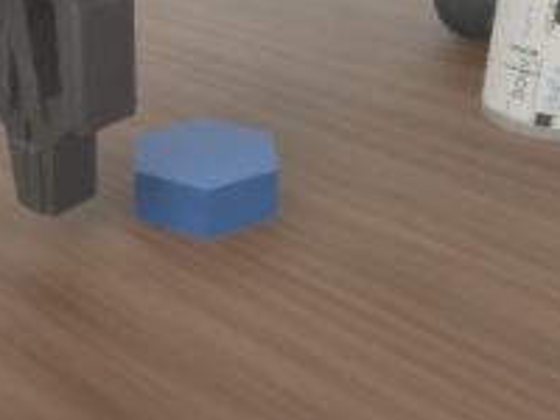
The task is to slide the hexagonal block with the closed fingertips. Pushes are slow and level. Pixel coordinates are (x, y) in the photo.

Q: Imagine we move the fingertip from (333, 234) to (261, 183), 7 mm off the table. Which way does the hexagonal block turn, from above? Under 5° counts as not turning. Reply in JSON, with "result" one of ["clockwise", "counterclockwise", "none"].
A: {"result": "counterclockwise"}
